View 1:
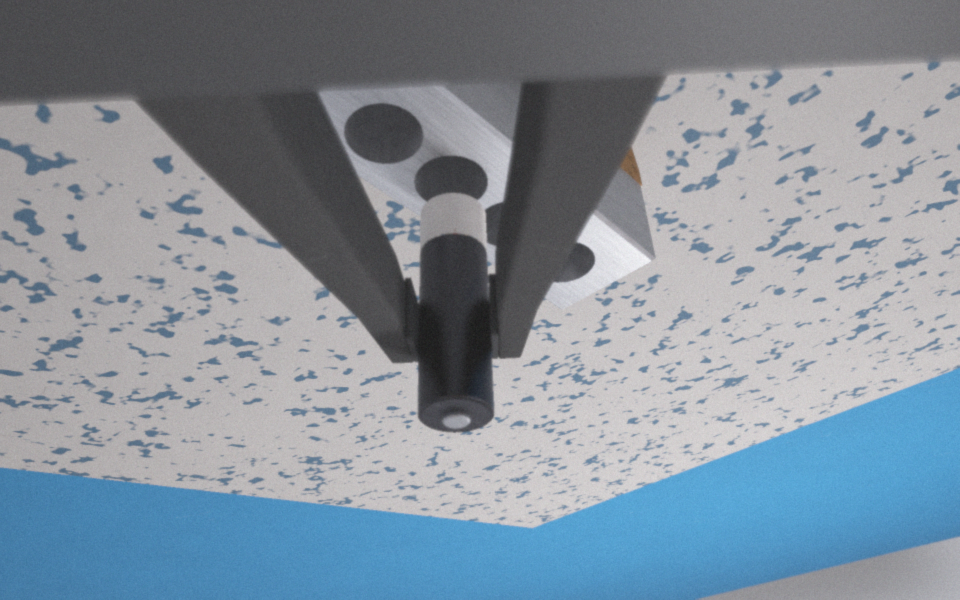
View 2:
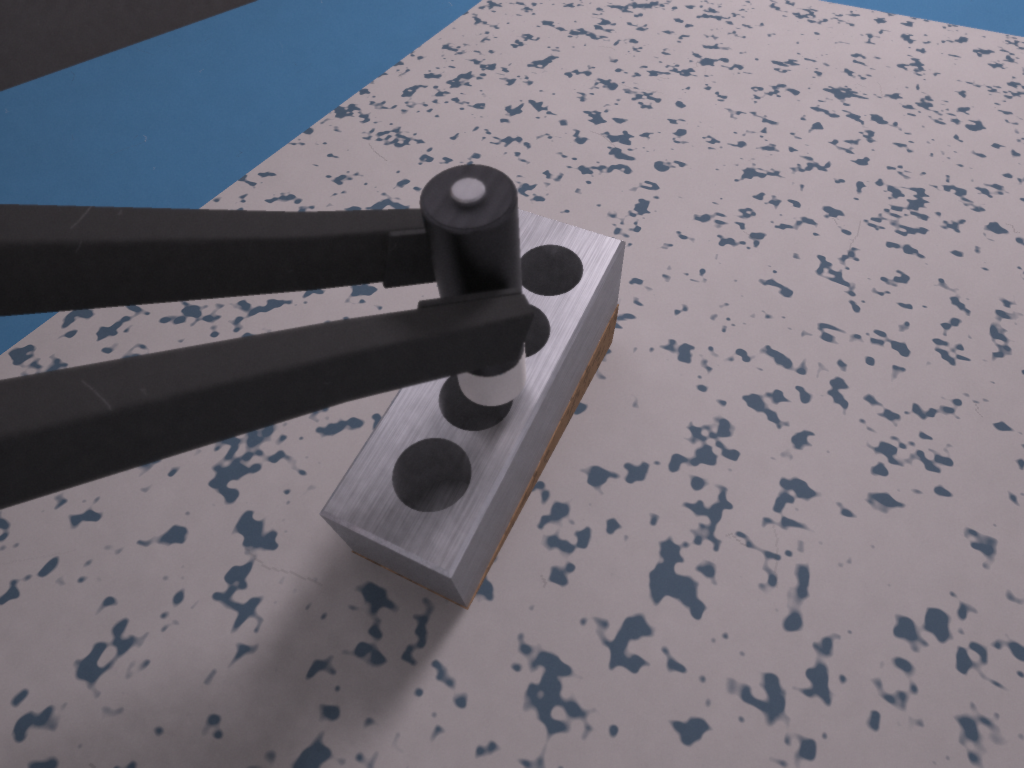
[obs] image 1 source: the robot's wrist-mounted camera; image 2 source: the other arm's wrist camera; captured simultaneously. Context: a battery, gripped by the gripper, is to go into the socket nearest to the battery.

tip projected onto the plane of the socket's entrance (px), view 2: (494, 390)

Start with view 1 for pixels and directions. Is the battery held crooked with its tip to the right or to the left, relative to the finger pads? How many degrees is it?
0.0°
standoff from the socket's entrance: 5.3 mm
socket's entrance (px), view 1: (451, 182)
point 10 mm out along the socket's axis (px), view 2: (470, 373)

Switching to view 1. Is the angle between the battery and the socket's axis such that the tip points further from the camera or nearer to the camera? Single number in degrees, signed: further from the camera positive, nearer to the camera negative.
-0.9

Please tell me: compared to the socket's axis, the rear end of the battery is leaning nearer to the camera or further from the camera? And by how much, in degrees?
0.9° further
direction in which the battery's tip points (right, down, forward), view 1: [-0.03, -0.81, 0.58]

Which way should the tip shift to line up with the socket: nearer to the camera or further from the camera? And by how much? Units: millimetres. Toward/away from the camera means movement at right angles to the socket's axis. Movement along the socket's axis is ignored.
4.4 mm nearer

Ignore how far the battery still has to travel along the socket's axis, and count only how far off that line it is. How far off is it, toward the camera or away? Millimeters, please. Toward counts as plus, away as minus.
-4.4 mm
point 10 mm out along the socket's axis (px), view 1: (451, 216)
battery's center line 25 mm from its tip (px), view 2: (482, 303)
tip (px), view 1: (452, 214)
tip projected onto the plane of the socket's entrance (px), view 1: (452, 196)
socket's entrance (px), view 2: (475, 397)
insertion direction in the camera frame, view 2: [0.06, 0.51, 0.86]
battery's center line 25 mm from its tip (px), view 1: (454, 306)
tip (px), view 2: (492, 377)

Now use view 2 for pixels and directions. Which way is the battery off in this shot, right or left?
It's off to the right.
